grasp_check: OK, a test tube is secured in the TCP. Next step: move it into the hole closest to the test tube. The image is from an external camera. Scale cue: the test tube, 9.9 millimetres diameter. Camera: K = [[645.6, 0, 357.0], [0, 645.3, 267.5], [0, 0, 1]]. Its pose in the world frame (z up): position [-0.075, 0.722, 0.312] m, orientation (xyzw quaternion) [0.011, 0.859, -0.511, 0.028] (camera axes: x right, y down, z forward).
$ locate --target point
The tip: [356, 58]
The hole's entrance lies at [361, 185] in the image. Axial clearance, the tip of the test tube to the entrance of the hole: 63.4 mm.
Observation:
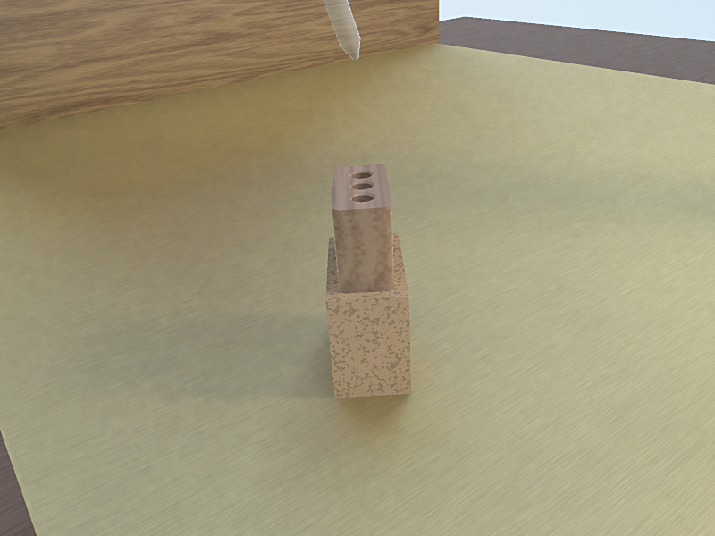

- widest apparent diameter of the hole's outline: 20 px
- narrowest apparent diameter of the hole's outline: 7 px
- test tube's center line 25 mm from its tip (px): [338, 9]
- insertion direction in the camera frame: [0.06, 0.88, 0.48]
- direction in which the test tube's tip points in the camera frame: [0.30, 0.63, 0.72]
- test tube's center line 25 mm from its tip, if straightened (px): [352, 0]
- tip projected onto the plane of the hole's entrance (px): [363, 186]
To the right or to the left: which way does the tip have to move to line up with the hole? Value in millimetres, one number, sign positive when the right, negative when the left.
-1
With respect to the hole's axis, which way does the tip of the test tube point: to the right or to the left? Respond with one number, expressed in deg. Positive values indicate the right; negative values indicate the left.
15
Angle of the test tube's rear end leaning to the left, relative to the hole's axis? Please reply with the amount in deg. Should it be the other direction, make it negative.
15
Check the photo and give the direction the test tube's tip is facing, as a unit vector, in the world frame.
[-0.24, -0.34, -0.91]
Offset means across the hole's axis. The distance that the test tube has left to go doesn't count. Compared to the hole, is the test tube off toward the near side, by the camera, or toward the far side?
Toward the near side, 3 mm.
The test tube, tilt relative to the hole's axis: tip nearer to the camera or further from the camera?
further
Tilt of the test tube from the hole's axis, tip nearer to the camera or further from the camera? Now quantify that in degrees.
further, 20°
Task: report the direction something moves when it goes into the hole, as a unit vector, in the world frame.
[0.00, 0.00, -1.00]
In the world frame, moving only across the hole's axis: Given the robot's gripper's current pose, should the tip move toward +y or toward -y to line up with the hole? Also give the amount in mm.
-y, 3 mm
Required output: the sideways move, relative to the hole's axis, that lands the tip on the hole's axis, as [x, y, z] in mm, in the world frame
[0.8, -2.6, 0.0]
